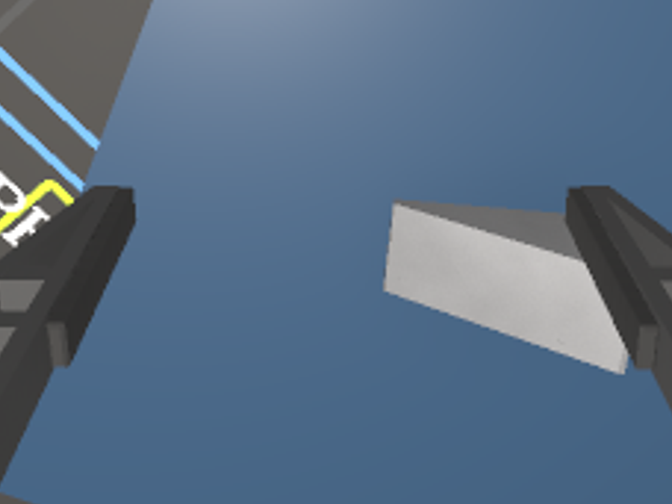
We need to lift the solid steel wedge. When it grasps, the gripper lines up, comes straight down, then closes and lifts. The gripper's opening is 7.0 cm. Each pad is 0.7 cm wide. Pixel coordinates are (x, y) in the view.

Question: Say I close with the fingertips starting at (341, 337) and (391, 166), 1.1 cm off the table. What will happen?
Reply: The fingers miss it, and close on air.
